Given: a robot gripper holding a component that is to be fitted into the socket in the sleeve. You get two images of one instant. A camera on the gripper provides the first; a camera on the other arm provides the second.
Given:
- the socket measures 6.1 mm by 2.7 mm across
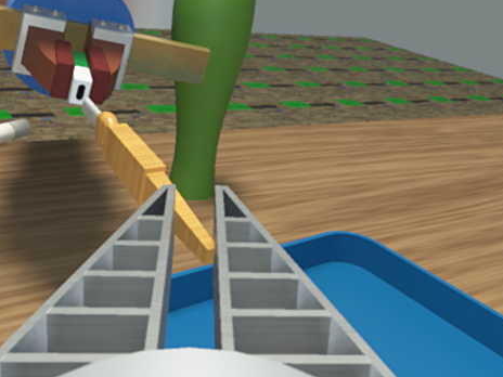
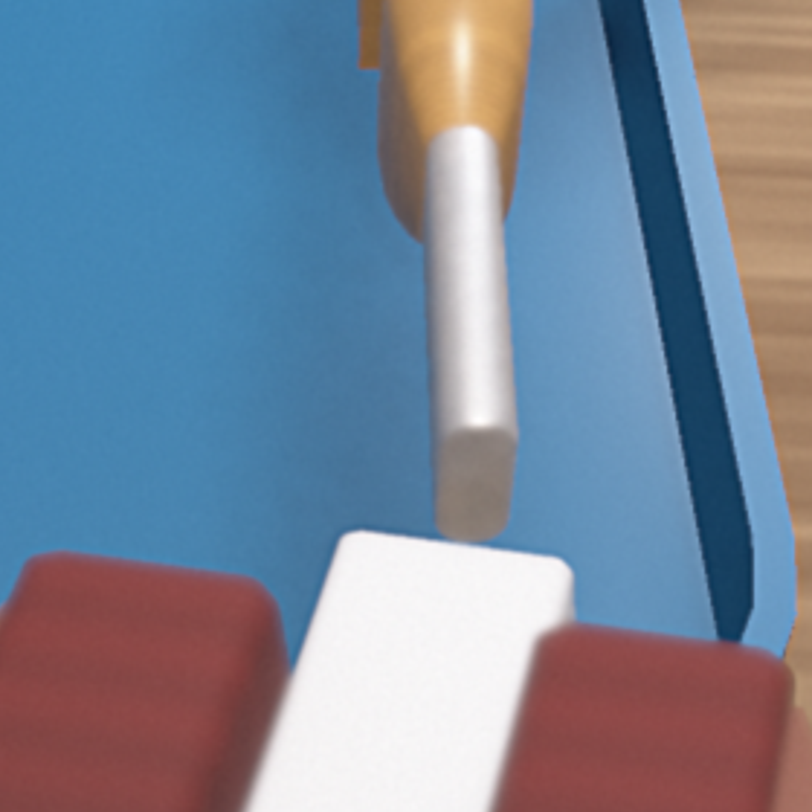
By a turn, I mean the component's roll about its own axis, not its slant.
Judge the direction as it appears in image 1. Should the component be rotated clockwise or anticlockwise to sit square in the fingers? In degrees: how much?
9° anticlockwise
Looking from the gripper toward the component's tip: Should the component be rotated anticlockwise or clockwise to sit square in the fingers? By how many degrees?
9° anticlockwise
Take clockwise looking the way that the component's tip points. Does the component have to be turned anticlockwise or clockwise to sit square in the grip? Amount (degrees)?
9° anticlockwise
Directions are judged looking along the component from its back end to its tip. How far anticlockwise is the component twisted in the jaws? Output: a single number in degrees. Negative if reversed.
-9
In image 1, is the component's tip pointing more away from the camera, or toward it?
Away
